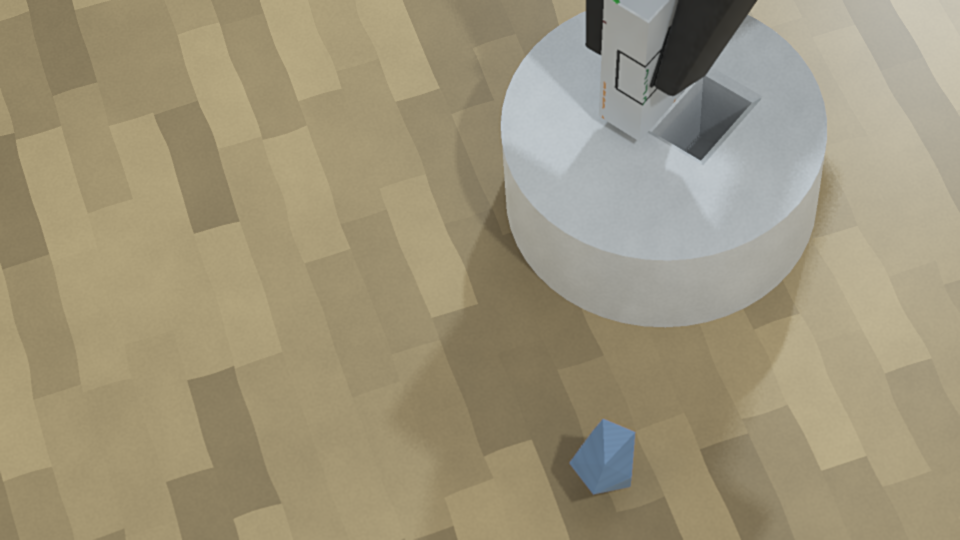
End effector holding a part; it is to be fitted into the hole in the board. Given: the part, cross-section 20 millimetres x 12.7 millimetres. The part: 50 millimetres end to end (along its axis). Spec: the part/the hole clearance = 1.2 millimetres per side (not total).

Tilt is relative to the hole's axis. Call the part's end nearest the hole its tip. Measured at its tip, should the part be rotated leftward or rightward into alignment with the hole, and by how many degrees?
Rightward, 2°
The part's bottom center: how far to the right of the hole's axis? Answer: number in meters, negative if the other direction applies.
-0.015
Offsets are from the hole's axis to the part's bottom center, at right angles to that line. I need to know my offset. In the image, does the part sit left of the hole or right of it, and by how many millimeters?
Left of it, 15 mm
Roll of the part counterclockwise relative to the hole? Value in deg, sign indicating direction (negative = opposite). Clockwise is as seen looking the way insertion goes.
0
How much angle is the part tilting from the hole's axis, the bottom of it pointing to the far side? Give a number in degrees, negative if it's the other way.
1
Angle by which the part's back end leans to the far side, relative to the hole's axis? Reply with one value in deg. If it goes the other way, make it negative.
-1
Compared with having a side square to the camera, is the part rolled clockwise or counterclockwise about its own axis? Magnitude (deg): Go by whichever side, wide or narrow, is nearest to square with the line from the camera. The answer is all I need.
clockwise, 32°
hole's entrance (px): (702, 112)
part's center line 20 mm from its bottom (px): (646, 56)
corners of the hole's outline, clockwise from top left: (703, 69), (752, 98), (701, 156), (651, 127)
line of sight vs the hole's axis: 36°
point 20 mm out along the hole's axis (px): (705, 64)
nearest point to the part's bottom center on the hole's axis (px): (702, 105)
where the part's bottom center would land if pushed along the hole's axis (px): (642, 110)
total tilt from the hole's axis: 2°
